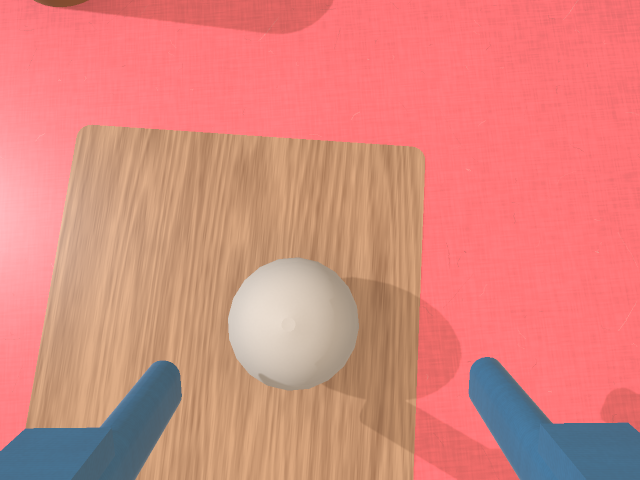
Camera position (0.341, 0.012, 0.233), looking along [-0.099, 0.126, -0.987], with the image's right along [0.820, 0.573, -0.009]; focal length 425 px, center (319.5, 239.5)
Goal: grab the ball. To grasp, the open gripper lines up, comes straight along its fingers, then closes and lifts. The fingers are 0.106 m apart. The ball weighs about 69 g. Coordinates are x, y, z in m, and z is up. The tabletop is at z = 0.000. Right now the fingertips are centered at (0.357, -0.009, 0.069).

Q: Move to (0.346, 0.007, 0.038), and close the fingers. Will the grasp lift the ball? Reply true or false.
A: true

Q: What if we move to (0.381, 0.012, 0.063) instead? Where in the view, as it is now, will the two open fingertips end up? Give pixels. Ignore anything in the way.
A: (270, 371) and (546, 368)
